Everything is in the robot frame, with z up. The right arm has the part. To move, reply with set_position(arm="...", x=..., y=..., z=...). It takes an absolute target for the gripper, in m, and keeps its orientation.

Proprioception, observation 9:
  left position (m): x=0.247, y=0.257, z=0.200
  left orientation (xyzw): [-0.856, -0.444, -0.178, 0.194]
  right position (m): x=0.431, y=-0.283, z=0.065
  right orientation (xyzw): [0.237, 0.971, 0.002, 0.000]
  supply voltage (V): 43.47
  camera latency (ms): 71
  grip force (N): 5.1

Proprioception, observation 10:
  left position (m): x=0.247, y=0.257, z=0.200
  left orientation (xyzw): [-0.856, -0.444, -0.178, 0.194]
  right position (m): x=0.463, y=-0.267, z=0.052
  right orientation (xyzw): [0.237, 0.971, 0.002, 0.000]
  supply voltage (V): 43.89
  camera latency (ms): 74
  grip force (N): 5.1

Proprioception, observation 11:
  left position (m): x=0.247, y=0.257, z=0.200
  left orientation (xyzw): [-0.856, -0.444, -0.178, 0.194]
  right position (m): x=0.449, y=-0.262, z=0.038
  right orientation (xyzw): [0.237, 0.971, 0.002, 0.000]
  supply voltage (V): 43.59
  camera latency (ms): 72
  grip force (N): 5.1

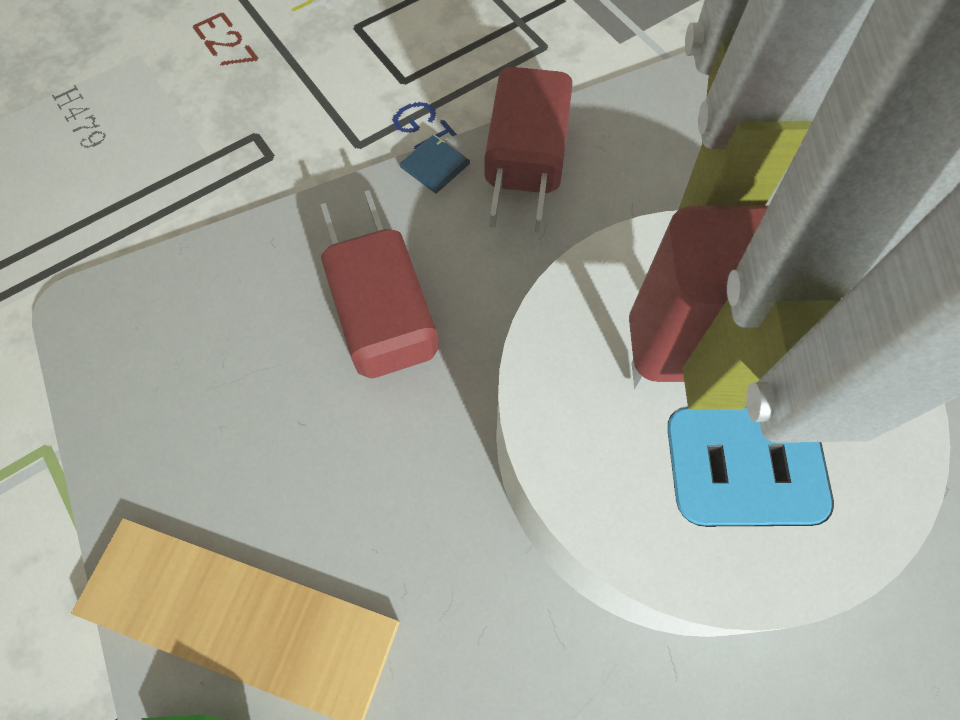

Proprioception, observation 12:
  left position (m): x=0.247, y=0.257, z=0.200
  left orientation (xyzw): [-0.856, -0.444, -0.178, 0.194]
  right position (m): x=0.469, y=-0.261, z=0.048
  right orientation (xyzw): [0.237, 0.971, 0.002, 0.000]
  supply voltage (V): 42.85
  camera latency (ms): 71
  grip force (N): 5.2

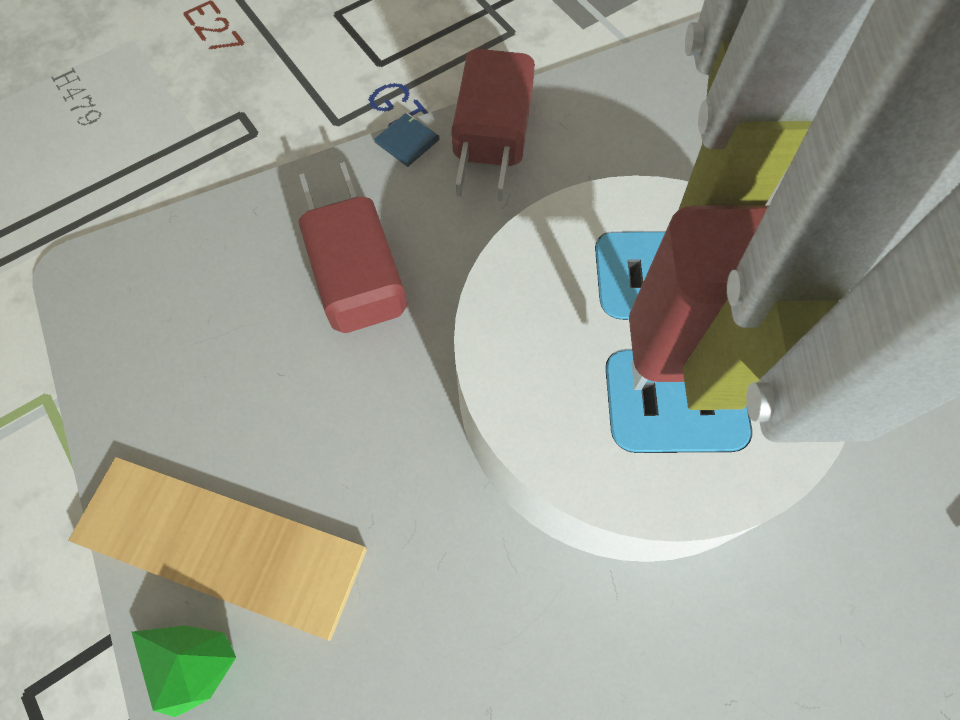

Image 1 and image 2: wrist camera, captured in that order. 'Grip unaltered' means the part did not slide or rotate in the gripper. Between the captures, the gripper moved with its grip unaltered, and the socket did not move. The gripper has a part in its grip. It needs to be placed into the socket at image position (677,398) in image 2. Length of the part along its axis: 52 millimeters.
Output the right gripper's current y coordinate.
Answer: -0.261 m

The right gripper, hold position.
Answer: set_position(arm="right", x=0.469, y=-0.261, z=0.048)

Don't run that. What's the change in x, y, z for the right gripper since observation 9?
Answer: x=0.038, y=0.022, z=-0.017
